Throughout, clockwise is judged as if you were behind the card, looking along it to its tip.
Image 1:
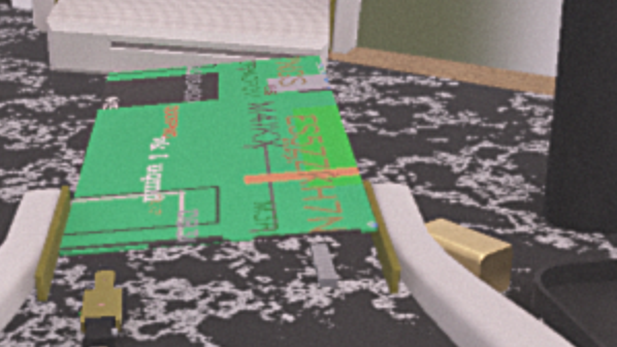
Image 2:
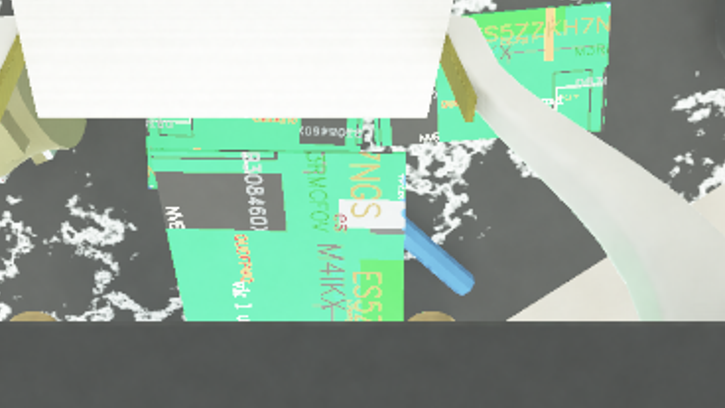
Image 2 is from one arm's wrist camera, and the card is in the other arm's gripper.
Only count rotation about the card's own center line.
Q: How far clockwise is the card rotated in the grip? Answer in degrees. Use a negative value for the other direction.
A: -4

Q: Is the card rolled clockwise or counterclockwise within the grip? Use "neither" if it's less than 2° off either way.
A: counterclockwise

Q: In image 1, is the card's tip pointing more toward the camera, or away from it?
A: away
